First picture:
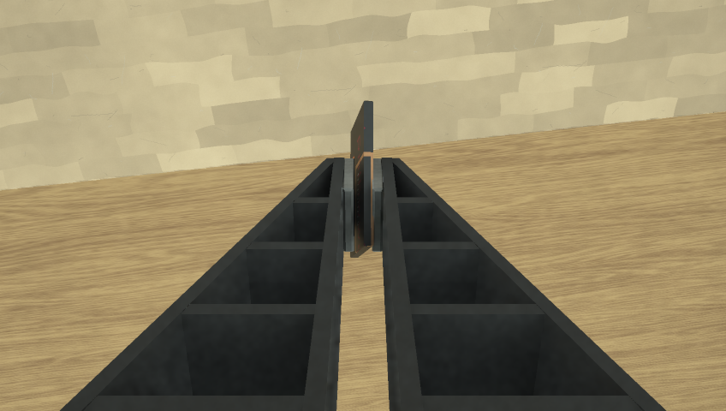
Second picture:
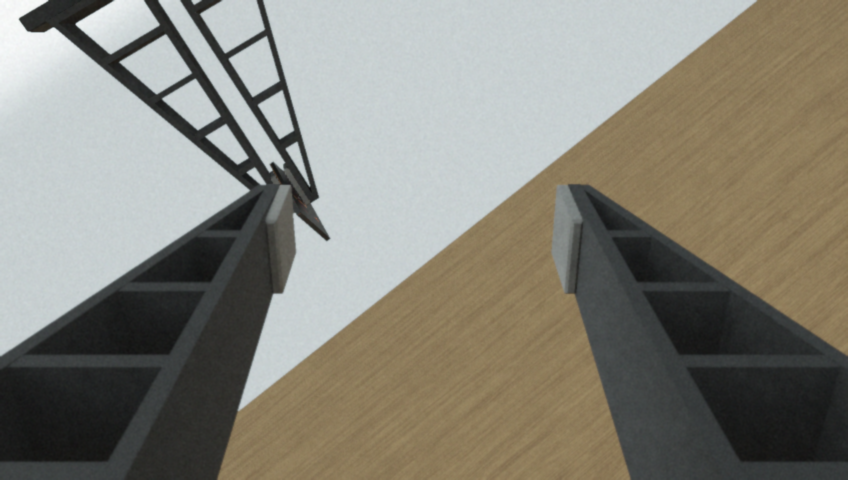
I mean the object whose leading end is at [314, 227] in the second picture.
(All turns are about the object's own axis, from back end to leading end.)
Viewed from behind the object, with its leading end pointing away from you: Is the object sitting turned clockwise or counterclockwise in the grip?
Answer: clockwise
